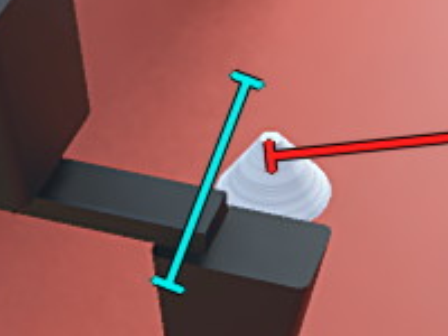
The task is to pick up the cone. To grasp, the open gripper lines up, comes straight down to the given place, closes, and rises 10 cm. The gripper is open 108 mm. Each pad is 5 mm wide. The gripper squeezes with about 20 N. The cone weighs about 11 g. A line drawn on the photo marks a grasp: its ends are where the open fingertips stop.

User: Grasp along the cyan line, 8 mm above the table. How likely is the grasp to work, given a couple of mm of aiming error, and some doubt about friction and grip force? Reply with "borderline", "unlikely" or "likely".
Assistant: unlikely
